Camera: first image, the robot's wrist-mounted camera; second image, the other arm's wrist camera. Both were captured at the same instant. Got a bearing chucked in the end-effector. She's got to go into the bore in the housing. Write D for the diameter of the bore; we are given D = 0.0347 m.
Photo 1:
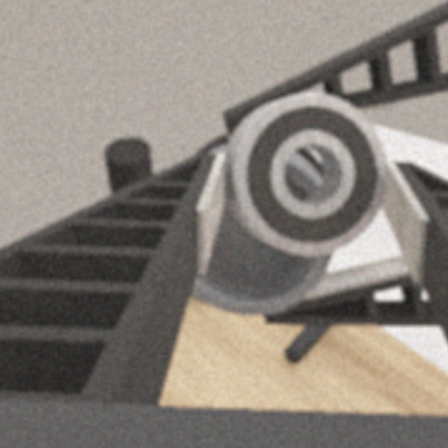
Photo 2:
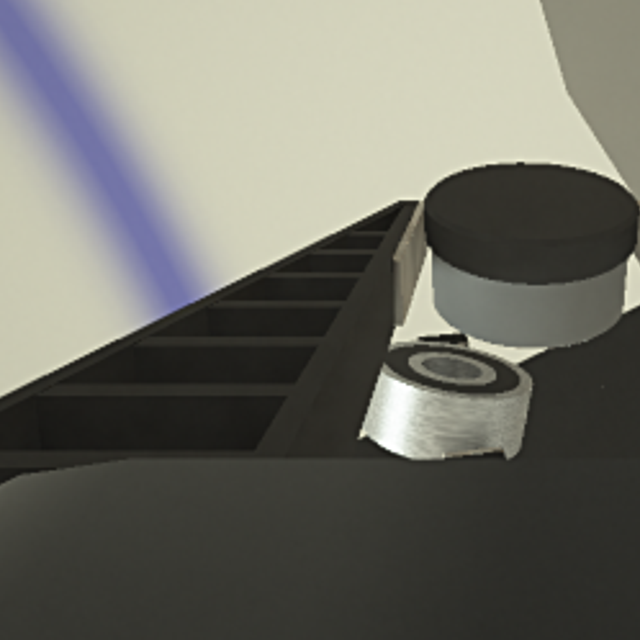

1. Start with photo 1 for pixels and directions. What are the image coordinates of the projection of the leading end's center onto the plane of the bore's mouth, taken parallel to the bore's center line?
[296, 164]
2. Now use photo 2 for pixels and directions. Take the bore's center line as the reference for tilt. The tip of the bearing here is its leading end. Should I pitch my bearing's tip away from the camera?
No.
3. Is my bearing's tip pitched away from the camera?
Yes.
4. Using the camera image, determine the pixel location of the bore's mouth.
[527, 297]
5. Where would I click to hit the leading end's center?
[452, 367]
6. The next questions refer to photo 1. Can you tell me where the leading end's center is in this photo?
[296, 173]
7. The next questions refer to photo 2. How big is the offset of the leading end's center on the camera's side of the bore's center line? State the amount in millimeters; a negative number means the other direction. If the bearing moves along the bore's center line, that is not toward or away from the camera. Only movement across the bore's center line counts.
+13.8
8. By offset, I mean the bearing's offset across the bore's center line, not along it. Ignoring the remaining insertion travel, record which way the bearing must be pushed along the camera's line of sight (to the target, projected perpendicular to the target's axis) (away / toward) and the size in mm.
Away, 13.8 mm
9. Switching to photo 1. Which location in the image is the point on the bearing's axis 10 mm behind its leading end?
[308, 174]
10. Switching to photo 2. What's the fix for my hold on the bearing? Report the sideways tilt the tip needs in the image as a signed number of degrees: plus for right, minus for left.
-9°
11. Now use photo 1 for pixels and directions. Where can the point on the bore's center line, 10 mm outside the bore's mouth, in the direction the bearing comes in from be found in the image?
[249, 249]
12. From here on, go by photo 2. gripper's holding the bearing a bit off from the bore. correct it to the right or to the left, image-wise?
to the right
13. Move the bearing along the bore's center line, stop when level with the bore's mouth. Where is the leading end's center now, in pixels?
[452, 329]
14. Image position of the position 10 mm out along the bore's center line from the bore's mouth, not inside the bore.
[526, 336]
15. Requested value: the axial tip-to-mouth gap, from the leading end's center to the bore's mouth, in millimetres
9.2
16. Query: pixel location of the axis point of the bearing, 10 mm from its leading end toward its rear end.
[444, 413]
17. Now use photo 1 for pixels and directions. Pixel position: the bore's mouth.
[250, 236]
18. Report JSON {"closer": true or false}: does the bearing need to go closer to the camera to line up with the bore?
{"closer": false}
